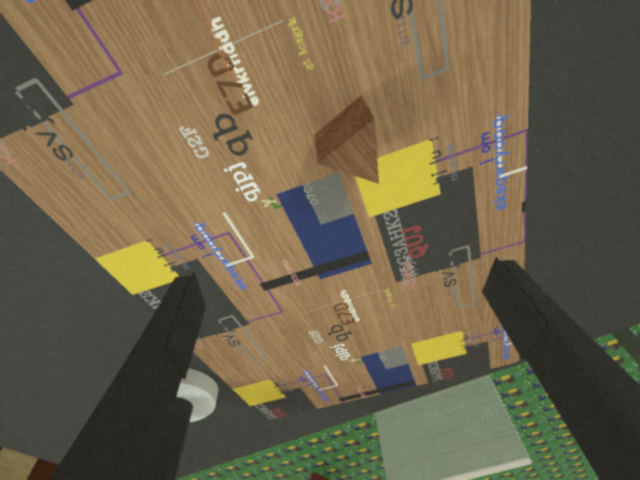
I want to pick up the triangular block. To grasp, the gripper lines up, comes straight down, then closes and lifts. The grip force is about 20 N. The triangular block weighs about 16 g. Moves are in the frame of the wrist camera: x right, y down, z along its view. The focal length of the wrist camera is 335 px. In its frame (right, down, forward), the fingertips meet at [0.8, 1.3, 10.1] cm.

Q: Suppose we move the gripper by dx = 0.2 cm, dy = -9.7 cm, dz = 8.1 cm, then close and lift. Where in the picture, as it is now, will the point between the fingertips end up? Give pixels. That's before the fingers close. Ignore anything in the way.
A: [338, 84]

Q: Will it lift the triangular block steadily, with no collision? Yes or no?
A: No

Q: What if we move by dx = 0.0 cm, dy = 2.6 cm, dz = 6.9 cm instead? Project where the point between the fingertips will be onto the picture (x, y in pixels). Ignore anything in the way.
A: [335, 316]

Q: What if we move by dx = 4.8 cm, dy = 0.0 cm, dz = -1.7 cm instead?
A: [541, 290]

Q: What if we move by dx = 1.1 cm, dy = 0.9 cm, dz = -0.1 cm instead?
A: [383, 314]

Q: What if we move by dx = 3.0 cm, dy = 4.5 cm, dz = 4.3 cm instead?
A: [409, 373]

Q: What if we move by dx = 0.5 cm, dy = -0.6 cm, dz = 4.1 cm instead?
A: [349, 256]

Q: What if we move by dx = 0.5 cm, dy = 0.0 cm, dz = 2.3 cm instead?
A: [354, 274]

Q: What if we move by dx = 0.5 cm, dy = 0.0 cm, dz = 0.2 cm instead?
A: [360, 281]
